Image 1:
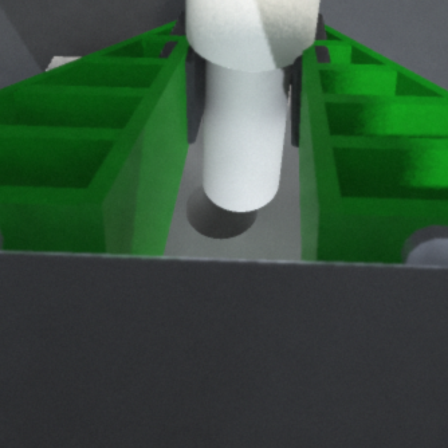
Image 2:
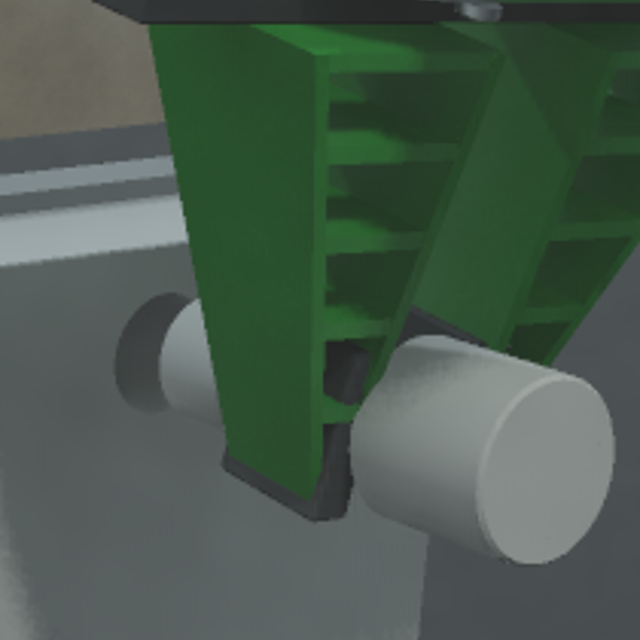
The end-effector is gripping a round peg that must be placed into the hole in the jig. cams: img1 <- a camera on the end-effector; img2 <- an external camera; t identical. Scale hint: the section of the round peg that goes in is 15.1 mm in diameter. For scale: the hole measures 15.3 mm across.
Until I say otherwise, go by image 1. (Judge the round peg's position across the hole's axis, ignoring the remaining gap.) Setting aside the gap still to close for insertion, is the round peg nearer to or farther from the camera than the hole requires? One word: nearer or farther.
nearer
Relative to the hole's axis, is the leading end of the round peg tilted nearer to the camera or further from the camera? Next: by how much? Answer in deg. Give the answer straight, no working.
2° further
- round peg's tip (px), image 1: [240, 178]
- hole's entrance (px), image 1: [222, 206]
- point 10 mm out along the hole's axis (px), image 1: [223, 171]
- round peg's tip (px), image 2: [206, 356]
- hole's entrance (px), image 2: [161, 353]
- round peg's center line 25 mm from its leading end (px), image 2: [356, 406]
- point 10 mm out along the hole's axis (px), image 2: [217, 375]
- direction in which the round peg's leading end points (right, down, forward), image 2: [-0.57, -0.16, 0.81]
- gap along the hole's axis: 11.5 mm
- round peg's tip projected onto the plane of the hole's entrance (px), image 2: [142, 331]
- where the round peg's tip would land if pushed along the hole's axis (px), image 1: [238, 219]
